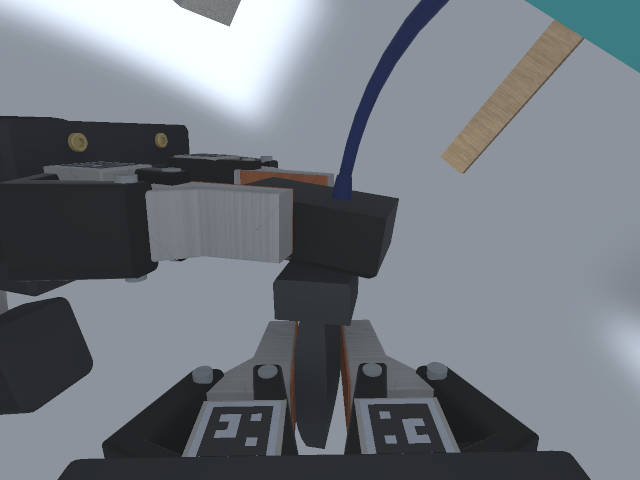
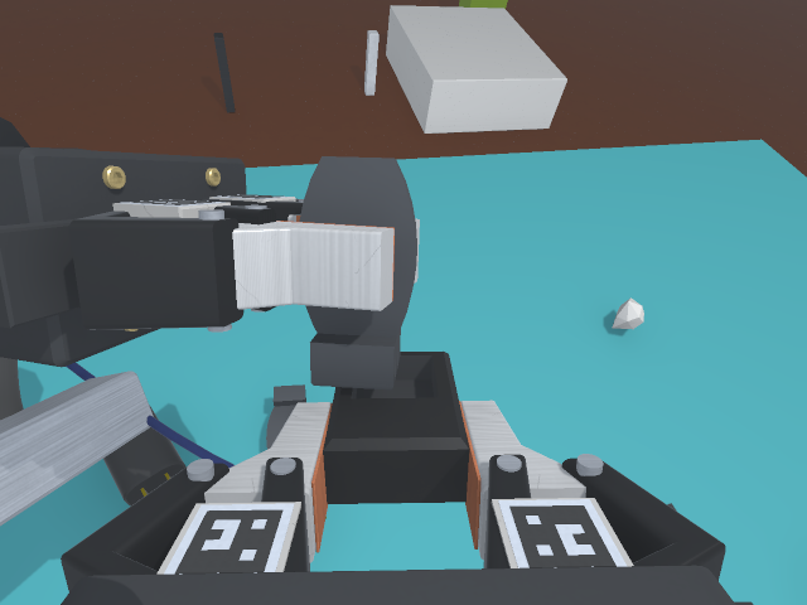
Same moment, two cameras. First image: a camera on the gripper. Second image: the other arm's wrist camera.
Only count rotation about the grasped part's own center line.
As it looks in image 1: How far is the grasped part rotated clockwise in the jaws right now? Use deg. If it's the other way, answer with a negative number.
12
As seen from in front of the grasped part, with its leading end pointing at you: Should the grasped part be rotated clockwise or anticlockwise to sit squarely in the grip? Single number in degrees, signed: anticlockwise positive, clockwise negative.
12
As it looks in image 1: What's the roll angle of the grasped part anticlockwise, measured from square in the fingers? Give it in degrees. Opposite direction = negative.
-12
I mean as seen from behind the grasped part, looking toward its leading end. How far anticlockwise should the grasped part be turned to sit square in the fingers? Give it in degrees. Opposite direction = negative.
-12
